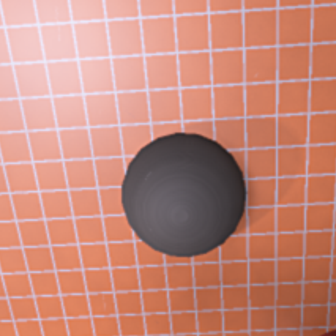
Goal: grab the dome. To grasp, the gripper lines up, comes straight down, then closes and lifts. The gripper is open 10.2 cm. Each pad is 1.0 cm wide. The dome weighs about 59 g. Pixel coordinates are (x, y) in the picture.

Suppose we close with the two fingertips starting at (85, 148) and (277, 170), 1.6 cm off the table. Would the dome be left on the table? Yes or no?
Yes
